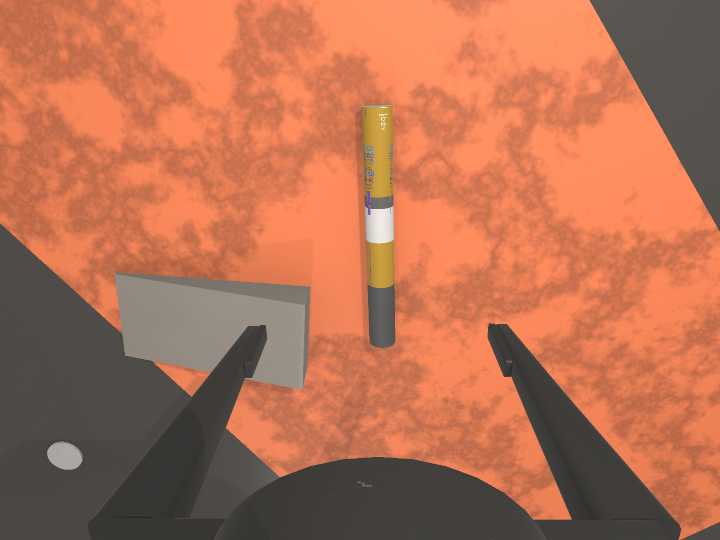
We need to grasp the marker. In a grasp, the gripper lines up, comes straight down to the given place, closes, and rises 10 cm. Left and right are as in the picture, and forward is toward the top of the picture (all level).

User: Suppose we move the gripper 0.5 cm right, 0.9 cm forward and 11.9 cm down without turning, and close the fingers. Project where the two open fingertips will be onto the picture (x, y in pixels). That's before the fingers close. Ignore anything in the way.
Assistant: (316, 213) and (453, 211)

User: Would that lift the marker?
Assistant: Yes.
